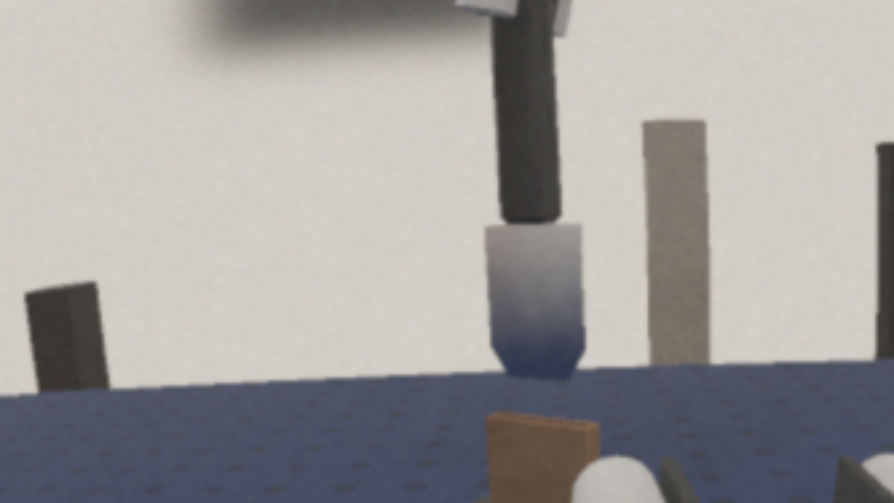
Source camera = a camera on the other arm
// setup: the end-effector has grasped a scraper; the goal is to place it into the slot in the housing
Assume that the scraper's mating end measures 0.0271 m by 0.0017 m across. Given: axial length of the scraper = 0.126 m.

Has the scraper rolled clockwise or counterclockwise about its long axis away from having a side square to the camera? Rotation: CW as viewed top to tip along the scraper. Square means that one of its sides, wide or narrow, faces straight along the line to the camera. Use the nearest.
Clockwise

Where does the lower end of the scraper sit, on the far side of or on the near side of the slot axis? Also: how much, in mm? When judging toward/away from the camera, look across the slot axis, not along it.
Unclear from this view: somewhere between 5.0 mm to the near side and 7.0 mm to the far side. I'd look again from closer, or from another side.
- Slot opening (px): (540, 419)
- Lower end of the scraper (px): (538, 378)
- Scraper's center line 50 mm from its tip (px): (529, 186)
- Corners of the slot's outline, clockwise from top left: (494, 415), (499, 413), (590, 423), (585, 426)
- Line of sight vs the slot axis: 75°
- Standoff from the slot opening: 10.9 mm
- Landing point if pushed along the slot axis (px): (540, 419)
